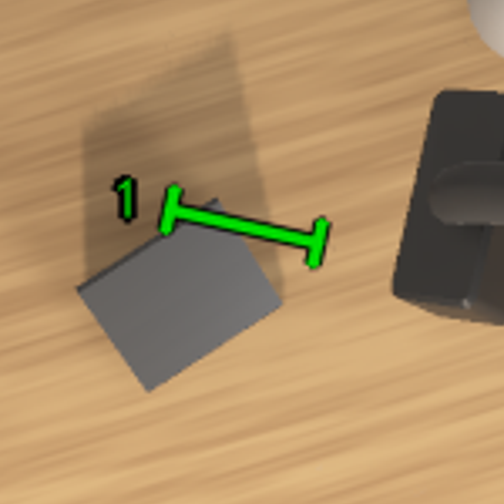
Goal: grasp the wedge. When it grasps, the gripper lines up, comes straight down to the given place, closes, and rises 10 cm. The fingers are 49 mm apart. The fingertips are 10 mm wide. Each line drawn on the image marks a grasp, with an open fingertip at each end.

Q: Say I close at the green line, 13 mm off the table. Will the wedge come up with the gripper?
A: No.
